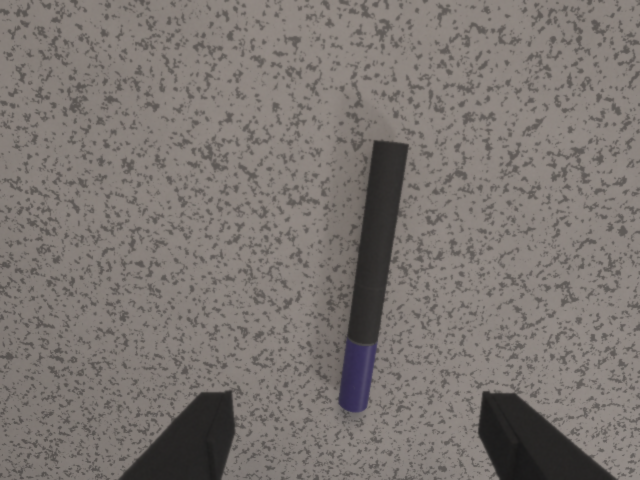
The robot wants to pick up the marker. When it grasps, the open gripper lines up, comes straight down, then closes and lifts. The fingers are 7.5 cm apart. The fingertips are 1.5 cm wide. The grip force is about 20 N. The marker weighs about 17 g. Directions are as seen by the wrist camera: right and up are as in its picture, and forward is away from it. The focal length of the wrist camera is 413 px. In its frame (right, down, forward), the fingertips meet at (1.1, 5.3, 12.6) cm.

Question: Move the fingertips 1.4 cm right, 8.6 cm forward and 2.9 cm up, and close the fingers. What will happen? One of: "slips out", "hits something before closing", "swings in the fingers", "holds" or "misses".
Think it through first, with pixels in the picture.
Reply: Open fingertips: (295, 285) and (442, 284)
Their height above the table: 0.3 cm
Way in: clear.
The fingers overlap it by 1.3 cm from their tips.
Width at the pads: 1.7 cm
Once gripped, the pads press on it head-on.
Weight: about 17 g
Center of mass: (370, 285), 0.2 cm horizontally from the middle of where it's gripped
The pads can hold that.
Answer: holds

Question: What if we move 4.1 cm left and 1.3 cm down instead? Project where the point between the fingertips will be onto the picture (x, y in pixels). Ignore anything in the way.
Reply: (221, 455)

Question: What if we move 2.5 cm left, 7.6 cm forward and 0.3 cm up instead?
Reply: (290, 341)
